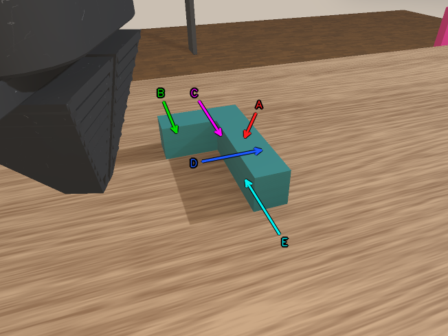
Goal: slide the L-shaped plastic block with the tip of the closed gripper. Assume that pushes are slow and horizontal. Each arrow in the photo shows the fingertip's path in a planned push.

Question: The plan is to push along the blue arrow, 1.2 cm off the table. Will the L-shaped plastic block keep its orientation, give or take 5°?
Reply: No
